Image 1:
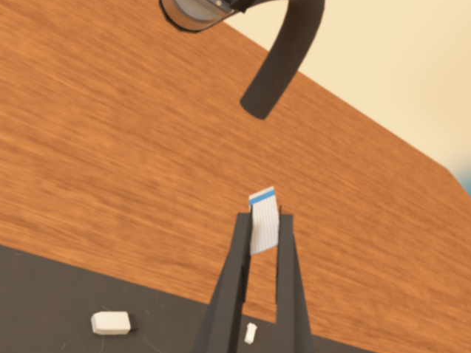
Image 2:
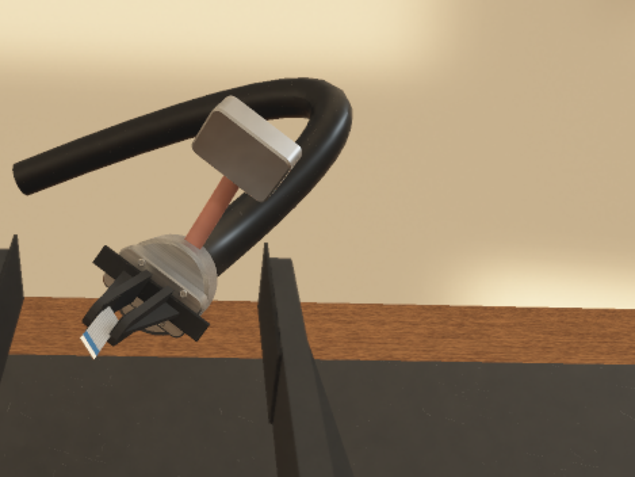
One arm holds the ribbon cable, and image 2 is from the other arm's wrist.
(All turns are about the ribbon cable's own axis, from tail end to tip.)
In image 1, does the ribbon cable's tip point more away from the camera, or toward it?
away

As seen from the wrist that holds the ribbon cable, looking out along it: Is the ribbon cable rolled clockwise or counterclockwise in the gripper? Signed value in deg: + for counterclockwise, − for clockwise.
25

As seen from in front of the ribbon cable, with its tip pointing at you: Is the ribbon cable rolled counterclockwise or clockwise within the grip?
clockwise
